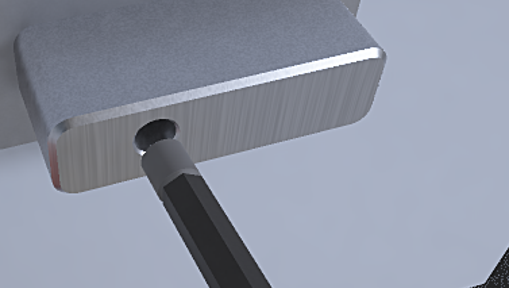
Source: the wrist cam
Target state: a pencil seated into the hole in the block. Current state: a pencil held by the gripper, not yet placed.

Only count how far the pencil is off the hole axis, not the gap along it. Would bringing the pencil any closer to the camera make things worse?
Yes

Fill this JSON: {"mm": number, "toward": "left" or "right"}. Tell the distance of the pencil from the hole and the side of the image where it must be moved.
{"mm": 0.7, "toward": "right"}

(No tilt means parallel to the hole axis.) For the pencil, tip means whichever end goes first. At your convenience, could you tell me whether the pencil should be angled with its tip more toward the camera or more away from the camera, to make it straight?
Toward

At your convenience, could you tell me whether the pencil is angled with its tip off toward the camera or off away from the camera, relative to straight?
Away

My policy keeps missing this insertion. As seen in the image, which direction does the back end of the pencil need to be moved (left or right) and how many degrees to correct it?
Left, 3 degrees
